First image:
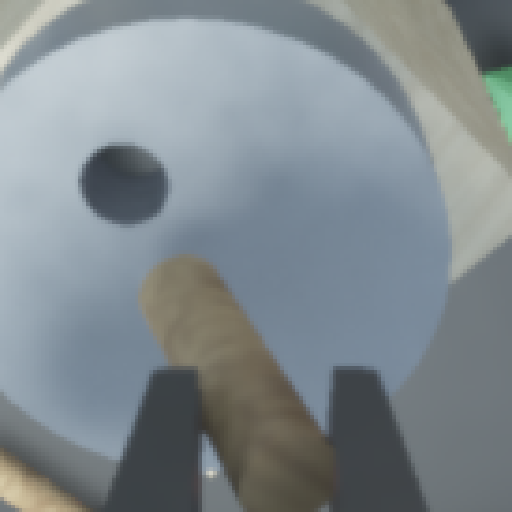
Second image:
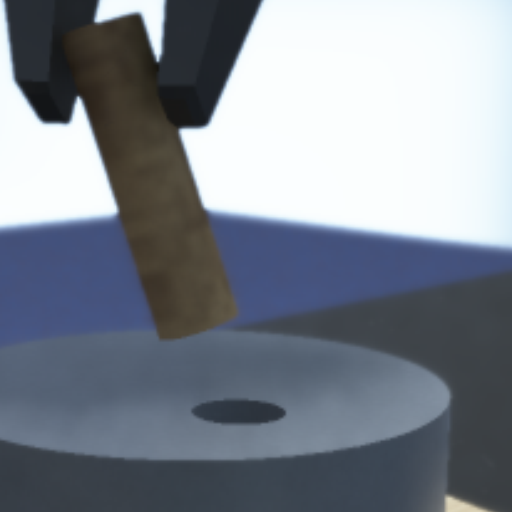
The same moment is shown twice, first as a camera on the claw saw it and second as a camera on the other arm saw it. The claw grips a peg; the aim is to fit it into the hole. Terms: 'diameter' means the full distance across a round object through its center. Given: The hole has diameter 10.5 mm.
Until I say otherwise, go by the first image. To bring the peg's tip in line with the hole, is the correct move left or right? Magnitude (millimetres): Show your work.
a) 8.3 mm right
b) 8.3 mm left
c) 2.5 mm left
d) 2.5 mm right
Tip at (180,293), hole at (124,185)
Gap along the axis ≈ 7.4 mm
Pushed straight in, it lands at (183,262)
Its miss has a component of 70.3 px right
Scale that way ≈ 8.47 px/mm
Offset = 70.3 / 8.47 = 8.3 mm
=> b
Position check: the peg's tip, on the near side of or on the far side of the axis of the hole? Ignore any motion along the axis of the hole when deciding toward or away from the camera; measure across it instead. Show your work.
The first image: tip at (180,293), hole at (124,185)
The second image: tip at (199,325), hole at (238,411)
Let g be the gap along the axis, d the offset away from the first image's camera, and s the offset to the right in the first image
s ≈ 8.3 mm
In the first image it looks 10.6 mm out along the axis: 0.44 g + 0.9 d - 0.06 s = 10.6
In the second image it looks 10.1 mm out along the axis: 0.96 g + 0.25 d + 0.09 s = 10.1
Solving: g = 7.5 mm, d = 8.7 mm
=> Far side
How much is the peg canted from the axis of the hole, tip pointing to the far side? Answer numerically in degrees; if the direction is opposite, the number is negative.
+5
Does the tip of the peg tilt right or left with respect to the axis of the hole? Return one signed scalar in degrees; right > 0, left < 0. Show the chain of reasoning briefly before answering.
Tip at (180,293)
30 mm back along its center line: (265,437)
If it were straight, that would be at (164,454)
The difference has a component of 96.9 px right
At about 10.51 px/mm, that's 96.9 / 10.51 = 9.2 mm
Its rear end leans asin(9.2 / 30) = 18° that way, so its tip points left
=> -18
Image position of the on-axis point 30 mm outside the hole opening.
(95,321)
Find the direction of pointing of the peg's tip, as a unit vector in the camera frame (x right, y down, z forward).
[-0.33, -0.51, 0.80]
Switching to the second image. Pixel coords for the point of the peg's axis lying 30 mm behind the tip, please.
(120,84)
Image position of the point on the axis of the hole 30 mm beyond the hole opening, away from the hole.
(243,143)
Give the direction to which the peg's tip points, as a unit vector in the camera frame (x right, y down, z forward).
[0.30, 0.95, 0.12]
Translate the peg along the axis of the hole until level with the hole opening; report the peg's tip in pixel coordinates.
(198,386)
